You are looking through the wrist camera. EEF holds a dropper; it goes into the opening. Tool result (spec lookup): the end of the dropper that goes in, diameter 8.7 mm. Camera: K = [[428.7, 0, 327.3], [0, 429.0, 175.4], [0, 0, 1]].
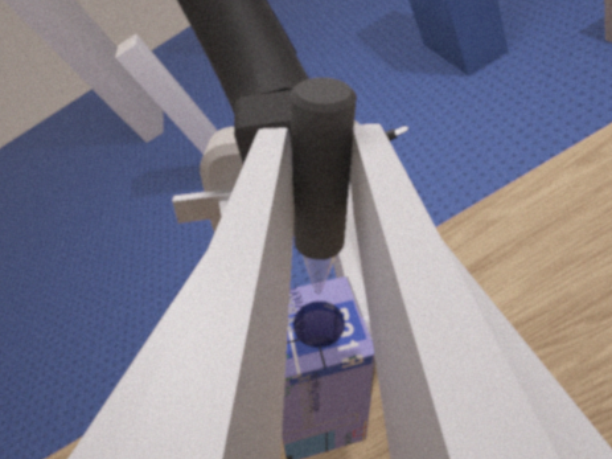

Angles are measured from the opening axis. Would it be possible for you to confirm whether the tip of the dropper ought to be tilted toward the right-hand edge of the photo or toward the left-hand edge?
It ought to be tilted toward the right-hand edge.

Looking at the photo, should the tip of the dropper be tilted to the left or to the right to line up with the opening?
To the right.

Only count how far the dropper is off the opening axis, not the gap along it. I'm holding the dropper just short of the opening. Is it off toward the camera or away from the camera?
It's off away from the camera.
